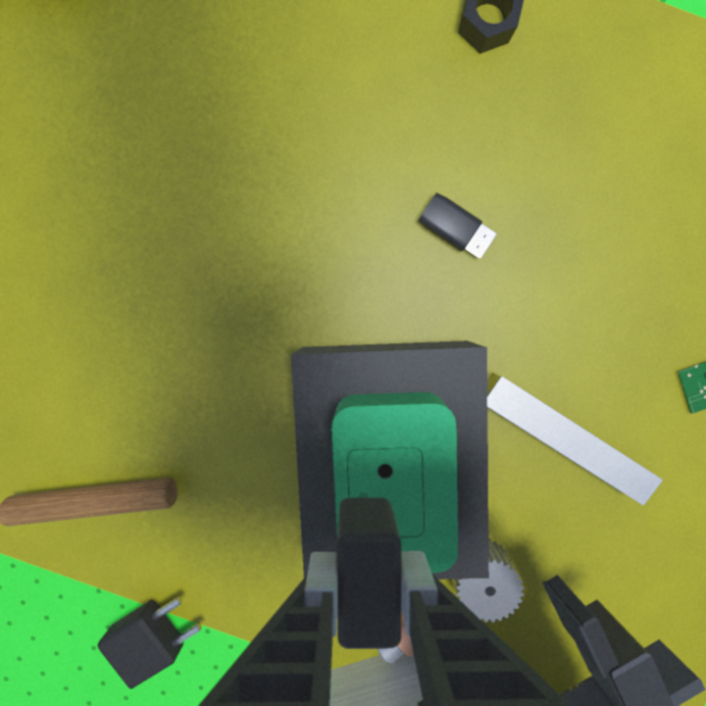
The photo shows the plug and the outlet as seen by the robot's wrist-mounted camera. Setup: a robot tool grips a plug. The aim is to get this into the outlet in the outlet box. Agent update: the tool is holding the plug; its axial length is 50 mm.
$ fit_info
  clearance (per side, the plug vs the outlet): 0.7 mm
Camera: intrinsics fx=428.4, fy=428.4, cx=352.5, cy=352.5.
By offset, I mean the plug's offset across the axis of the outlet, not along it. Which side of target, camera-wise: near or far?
Far.

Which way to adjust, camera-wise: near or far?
Near.

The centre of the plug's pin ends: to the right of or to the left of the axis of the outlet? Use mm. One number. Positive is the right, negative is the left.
-10

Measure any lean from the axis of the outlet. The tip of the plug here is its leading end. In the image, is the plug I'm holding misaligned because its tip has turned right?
No

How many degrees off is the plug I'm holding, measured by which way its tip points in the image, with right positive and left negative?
-3°

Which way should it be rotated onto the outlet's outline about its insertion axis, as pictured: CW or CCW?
CCW

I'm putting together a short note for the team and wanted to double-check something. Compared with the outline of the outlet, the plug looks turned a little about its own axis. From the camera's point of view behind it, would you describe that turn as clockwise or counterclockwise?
Clockwise

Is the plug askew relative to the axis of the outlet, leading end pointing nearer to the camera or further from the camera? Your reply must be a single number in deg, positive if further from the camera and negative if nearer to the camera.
5

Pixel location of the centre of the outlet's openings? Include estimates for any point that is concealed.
(386, 493)

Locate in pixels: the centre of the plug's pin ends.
(363, 521)

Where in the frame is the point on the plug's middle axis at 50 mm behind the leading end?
(369, 595)

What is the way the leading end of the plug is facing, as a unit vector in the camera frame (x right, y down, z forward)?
[-0.01, -0.02, 1.00]

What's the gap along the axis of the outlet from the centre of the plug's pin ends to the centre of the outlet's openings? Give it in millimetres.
6 mm

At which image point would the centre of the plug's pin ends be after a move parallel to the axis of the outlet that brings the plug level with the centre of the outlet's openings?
(363, 513)

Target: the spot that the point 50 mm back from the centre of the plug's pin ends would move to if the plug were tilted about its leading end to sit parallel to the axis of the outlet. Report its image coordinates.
(362, 609)
